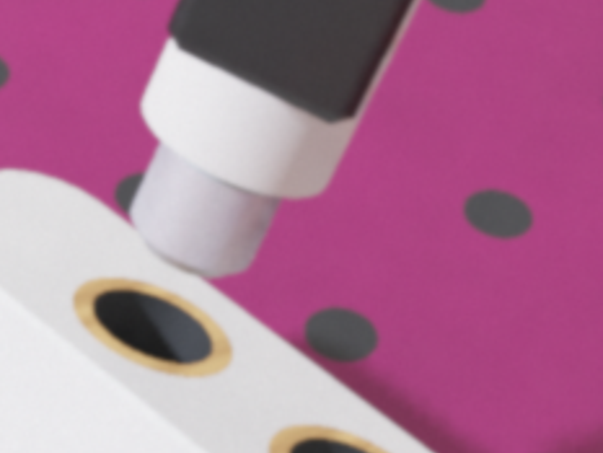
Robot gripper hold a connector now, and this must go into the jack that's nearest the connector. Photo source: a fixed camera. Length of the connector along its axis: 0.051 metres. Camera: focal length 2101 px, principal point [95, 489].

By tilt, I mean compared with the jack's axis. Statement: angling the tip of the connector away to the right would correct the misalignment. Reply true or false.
true
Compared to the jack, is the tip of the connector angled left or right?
Left.
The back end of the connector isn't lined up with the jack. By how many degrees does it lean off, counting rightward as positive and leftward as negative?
+1.6°
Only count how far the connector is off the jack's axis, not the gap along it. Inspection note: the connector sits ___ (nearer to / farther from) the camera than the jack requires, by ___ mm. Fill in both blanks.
Nearer to, 3 mm
